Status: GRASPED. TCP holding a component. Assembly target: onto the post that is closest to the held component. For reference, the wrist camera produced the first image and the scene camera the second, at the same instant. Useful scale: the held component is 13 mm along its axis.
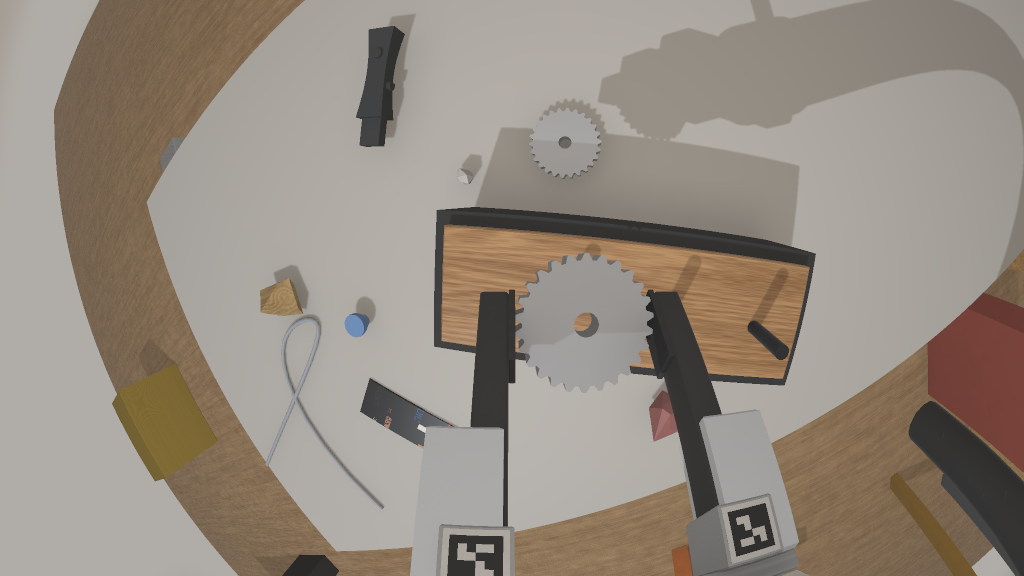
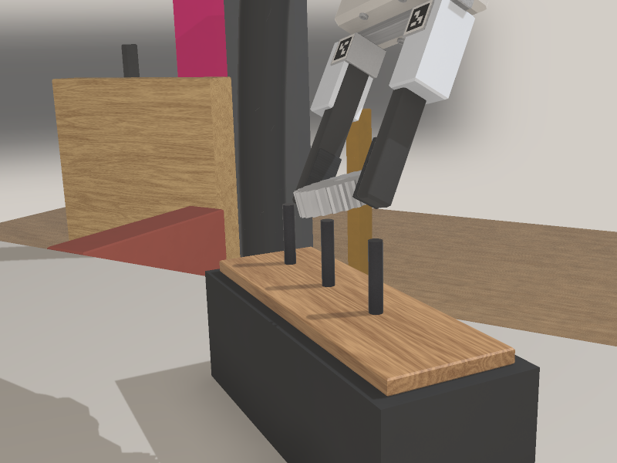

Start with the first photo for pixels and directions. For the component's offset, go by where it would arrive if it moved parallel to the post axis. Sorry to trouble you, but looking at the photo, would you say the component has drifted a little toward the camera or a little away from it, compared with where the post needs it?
toward

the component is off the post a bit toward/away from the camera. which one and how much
toward, 12 mm

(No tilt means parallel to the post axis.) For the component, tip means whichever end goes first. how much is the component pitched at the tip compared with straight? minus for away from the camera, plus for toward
-11°

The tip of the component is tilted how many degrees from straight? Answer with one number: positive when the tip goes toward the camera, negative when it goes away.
-11°

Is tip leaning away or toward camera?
away

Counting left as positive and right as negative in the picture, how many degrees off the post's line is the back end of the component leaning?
-10°

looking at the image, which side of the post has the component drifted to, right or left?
right
